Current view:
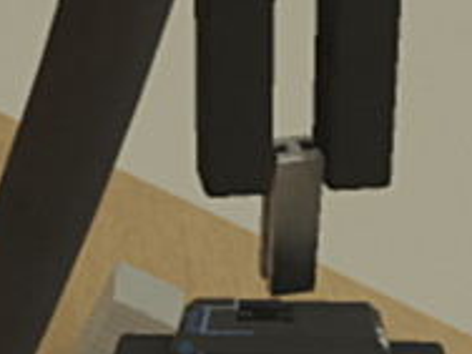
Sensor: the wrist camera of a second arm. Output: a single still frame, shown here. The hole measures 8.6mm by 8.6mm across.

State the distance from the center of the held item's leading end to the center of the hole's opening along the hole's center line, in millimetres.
1.5 mm

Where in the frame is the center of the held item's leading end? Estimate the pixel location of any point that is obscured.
[286, 283]

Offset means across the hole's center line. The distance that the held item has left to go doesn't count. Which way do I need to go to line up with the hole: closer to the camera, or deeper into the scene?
Closer to the camera.

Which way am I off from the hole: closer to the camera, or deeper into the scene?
Deeper into the scene.

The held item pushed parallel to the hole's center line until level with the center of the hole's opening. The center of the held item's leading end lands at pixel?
[286, 292]

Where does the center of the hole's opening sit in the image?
[264, 312]

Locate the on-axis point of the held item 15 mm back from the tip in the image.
[290, 205]

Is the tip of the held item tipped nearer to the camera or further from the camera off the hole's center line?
further

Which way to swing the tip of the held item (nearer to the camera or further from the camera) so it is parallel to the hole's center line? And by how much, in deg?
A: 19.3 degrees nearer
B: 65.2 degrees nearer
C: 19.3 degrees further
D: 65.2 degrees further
A

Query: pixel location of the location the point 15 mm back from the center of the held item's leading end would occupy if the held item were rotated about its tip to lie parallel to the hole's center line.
[288, 194]

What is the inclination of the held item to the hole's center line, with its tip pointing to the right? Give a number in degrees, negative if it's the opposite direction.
-1.2

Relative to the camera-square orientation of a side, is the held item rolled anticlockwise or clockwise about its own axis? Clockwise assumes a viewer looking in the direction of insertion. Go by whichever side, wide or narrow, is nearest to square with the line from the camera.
anticlockwise

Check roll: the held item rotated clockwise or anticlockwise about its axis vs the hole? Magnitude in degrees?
anticlockwise, 17.5 degrees

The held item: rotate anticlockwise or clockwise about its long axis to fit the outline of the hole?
clockwise

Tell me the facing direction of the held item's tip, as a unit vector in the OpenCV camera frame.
[-0.04, 0.87, 0.48]

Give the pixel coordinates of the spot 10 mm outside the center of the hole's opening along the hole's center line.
[265, 249]

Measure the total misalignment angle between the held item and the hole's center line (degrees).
19.3 degrees

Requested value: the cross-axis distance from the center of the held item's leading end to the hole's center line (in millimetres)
11.9 mm
